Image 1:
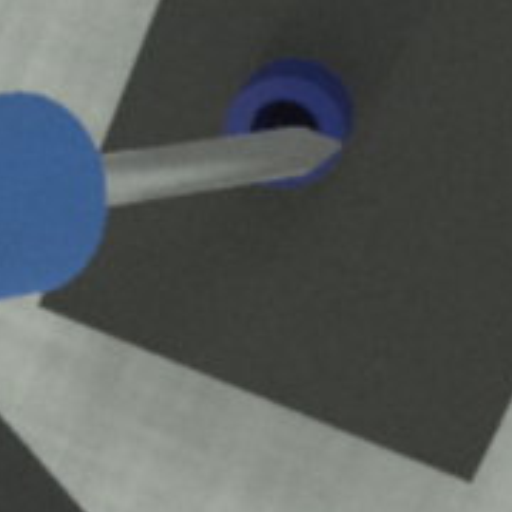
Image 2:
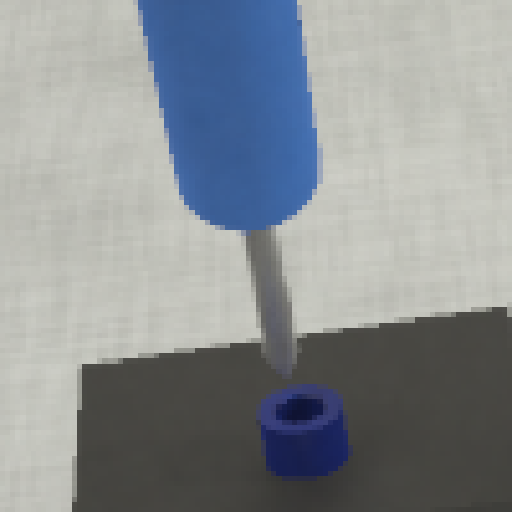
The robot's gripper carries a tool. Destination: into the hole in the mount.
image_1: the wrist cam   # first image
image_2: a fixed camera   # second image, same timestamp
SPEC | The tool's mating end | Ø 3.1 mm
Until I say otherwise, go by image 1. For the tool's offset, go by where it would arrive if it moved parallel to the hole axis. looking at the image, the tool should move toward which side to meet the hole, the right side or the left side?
the left side
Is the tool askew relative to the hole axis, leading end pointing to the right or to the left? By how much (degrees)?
Right, 27 degrees
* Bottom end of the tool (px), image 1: [338, 144]
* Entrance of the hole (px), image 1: [283, 132]
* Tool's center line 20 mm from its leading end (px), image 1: [157, 172]
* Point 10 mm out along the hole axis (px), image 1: [262, 173]
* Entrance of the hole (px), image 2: [300, 408]
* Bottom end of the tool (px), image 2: [286, 376]
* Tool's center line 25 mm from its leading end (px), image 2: [258, 225]
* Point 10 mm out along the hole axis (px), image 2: [284, 314]
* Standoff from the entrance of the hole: 0.0013 m
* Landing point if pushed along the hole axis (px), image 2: [288, 388]
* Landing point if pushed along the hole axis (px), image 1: [340, 139]
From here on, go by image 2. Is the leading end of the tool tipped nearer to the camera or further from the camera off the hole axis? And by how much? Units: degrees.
Further, 27 degrees
